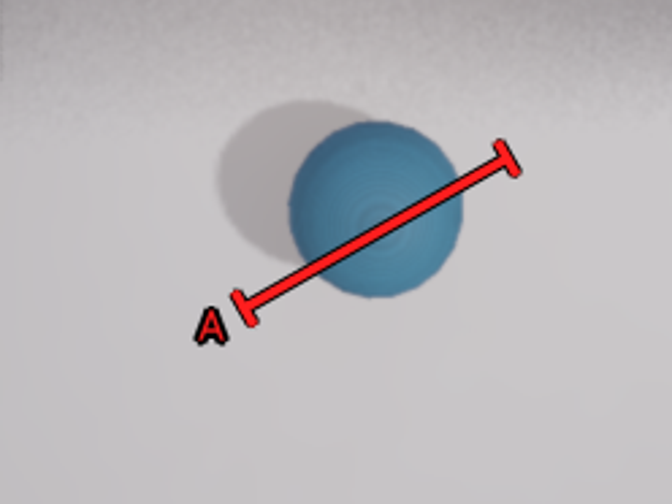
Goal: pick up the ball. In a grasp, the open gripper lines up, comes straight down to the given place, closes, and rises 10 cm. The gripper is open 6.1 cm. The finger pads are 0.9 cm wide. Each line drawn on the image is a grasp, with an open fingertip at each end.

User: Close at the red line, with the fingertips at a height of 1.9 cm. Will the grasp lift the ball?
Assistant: Yes.
